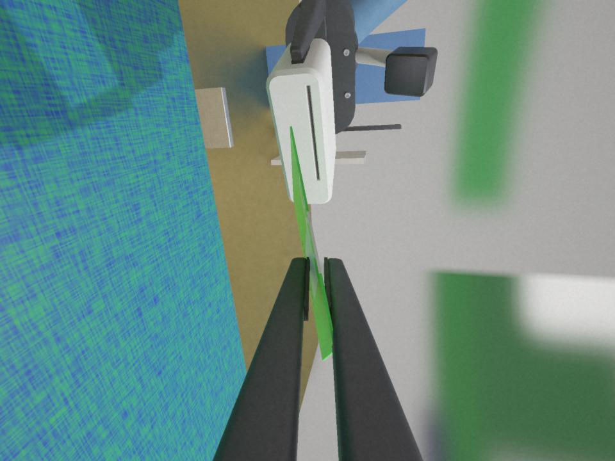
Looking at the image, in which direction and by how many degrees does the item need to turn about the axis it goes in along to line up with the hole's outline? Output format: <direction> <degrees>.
counterclockwise 7
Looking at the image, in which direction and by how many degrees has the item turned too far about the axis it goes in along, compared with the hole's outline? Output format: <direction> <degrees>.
clockwise 7
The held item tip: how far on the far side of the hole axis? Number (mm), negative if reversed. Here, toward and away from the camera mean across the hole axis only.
3.1
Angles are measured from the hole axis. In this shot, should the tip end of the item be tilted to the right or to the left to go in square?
It should be tilted to the right.
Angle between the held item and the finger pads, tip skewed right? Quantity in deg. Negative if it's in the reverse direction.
-11
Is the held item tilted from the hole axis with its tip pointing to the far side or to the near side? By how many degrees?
near side, 16 degrees
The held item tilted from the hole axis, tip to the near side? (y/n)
yes
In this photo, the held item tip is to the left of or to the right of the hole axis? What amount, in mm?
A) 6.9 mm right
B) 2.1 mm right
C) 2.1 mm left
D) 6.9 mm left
D
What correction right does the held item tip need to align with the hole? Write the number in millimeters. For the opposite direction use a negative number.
6.9
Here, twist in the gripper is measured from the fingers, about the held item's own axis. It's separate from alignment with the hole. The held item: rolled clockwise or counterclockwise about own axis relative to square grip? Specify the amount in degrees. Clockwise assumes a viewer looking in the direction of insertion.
clockwise, 1 degree
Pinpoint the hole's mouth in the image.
(313, 138)
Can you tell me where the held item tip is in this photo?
(292, 168)
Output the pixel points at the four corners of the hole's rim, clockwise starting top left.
(306, 87), (309, 87), (319, 179), (316, 179)
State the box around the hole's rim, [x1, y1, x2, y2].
[306, 87, 319, 179]
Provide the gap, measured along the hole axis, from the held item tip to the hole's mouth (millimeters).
28.4 mm
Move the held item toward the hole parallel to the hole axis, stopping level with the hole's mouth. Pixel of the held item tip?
(300, 140)
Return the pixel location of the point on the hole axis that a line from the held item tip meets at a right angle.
(307, 166)
